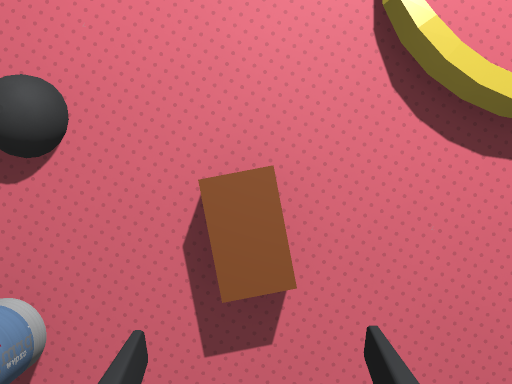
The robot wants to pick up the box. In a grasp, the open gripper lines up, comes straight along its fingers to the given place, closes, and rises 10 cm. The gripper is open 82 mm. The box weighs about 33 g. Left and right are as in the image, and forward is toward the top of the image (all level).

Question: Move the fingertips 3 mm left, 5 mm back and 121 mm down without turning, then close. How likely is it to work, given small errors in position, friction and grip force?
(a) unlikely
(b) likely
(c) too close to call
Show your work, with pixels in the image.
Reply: Open fingertips: (193, 275) and (308, 273)
Their height above the table: 6 mm
Way in: clear.
The fingers overlap it by 31 mm from their tips.
Width at the pads: 48 mm
Once gripped, the pads press on it head-on.
Weight: about 33 g
Center of mass: (248, 230)
The pads can hold that.
Answer: b

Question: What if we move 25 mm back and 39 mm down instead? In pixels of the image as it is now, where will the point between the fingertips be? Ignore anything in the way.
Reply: (255, 358)

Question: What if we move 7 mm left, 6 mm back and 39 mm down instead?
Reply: (241, 320)

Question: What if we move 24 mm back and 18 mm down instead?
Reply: (255, 381)
